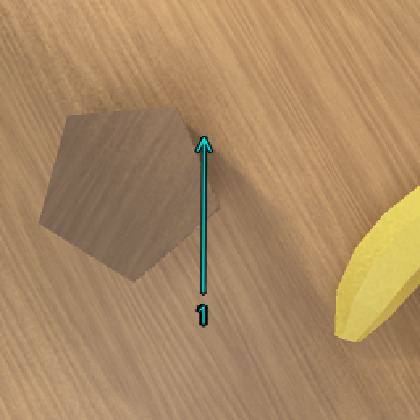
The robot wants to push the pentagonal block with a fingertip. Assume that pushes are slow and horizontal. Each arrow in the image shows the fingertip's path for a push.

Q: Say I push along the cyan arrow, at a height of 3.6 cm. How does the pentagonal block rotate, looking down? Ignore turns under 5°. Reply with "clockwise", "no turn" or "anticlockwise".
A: anticlockwise
